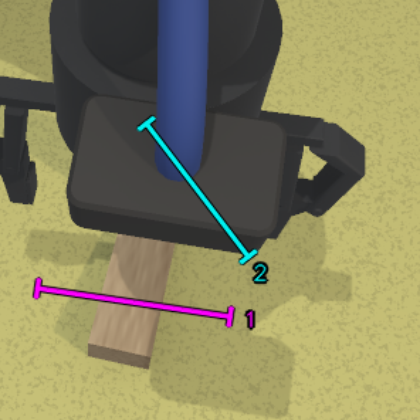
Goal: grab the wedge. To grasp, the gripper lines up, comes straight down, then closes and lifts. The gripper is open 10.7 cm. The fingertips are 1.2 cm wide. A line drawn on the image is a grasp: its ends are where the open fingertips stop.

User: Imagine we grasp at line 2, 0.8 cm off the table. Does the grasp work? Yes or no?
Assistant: No
